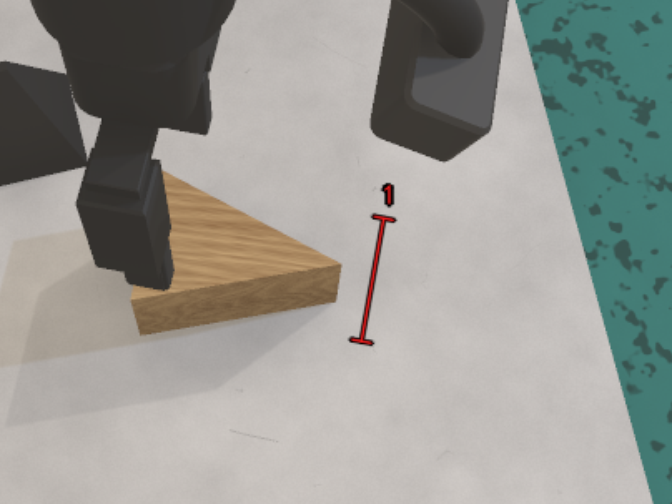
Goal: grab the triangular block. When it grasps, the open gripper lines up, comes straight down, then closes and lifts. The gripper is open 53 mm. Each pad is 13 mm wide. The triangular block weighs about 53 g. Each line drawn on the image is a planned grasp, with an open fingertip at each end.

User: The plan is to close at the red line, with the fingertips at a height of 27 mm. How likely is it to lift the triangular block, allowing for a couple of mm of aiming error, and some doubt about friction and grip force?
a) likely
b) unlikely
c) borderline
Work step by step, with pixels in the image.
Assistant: Open fingertips: (361, 341) and (383, 218)
Way in: clear.
Between the pads: nothing. They close 6 mm to the side of it.
Answer: b
